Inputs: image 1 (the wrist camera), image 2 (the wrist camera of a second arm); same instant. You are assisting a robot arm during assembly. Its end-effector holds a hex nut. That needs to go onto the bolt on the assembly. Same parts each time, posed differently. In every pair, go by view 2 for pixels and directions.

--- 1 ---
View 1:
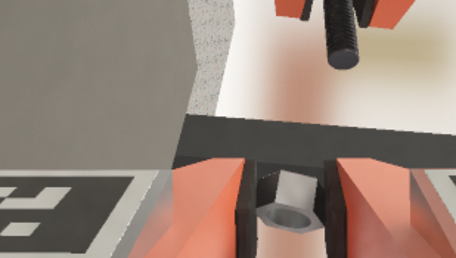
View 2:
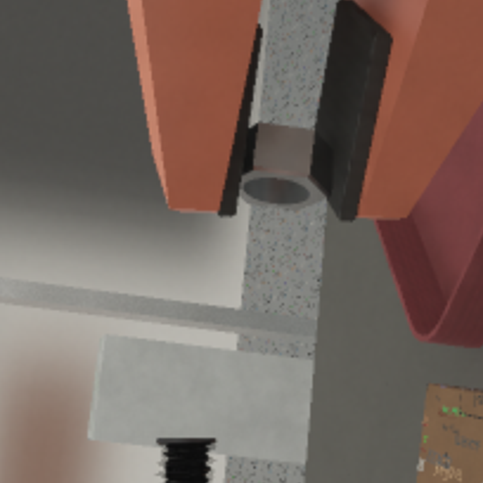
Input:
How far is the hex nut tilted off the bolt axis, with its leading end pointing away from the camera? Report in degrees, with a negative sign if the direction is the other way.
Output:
-8
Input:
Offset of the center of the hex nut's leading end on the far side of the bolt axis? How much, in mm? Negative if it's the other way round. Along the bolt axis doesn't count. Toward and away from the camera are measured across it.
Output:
2
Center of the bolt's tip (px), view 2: (186, 438)
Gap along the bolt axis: 25 mm

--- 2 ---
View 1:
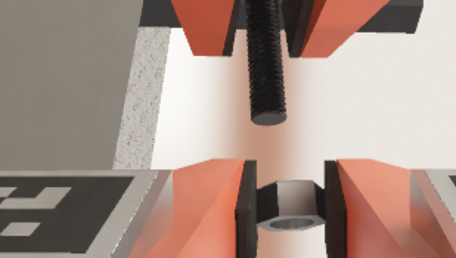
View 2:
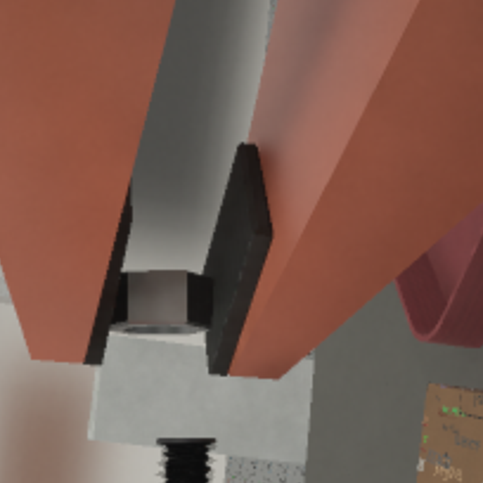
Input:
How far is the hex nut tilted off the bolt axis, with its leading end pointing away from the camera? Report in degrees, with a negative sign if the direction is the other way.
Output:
0
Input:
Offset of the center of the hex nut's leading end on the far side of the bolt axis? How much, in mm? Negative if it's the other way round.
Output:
1
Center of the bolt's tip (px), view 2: (186, 438)
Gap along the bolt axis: 10 mm

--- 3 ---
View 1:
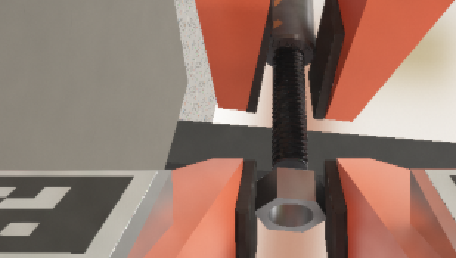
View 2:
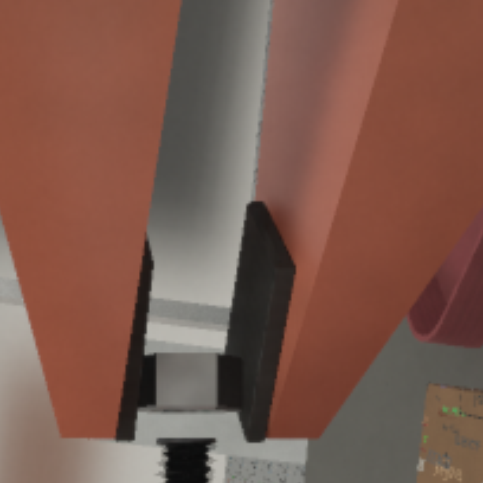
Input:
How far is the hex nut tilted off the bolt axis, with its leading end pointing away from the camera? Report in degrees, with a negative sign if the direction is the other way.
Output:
0
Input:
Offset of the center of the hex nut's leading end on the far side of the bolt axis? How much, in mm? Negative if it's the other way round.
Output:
0
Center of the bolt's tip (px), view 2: (186, 438)
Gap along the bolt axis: 3 mm

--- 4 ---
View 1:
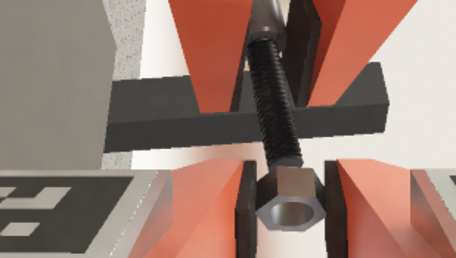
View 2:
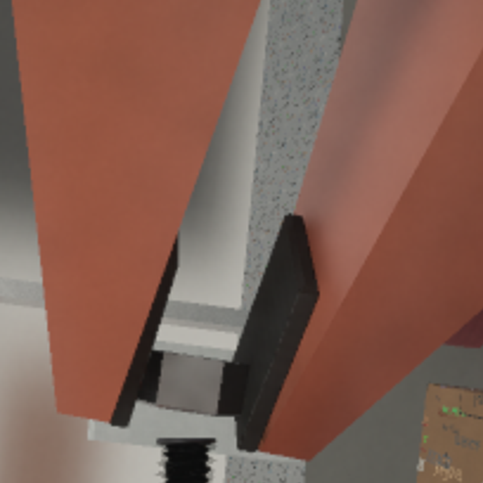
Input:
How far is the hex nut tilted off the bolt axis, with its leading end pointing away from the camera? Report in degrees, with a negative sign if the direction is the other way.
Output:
6
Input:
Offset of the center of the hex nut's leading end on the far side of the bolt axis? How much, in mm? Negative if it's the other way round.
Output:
0
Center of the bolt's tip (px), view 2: (186, 438)
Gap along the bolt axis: 3 mm

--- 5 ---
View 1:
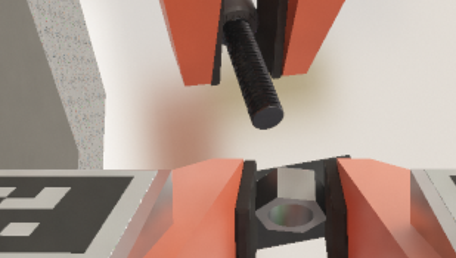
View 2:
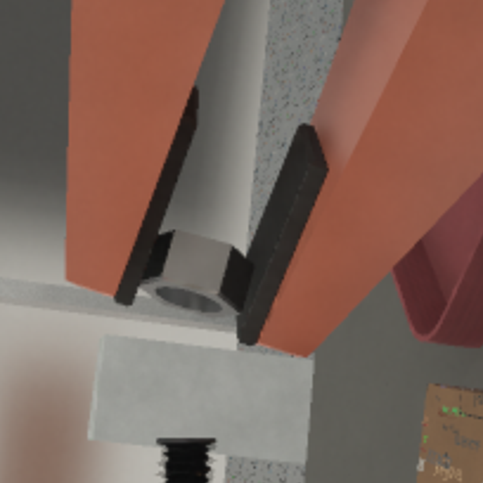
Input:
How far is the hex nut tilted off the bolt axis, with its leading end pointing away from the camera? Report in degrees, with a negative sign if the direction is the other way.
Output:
-7
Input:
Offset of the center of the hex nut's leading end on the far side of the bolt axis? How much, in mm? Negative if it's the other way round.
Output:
0
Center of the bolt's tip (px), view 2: (186, 438)
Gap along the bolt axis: 13 mm

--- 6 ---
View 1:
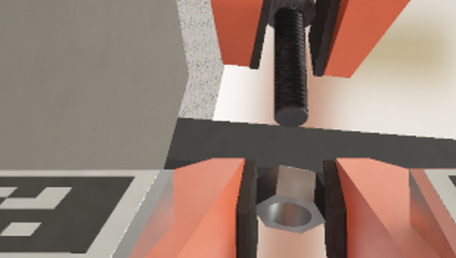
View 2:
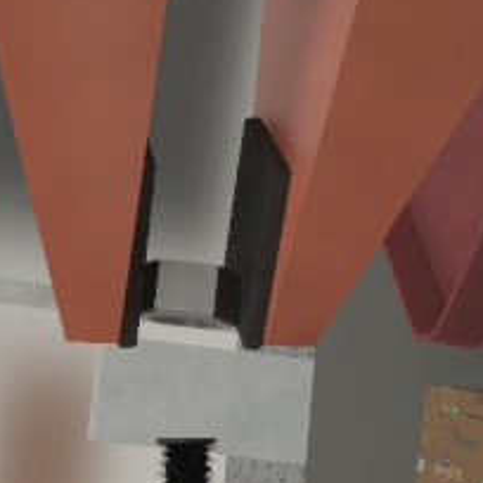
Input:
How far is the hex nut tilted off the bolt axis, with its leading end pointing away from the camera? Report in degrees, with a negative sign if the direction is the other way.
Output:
0
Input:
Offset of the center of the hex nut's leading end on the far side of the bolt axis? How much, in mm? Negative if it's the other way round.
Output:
1
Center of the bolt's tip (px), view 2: (186, 438)
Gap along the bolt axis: 11 mm
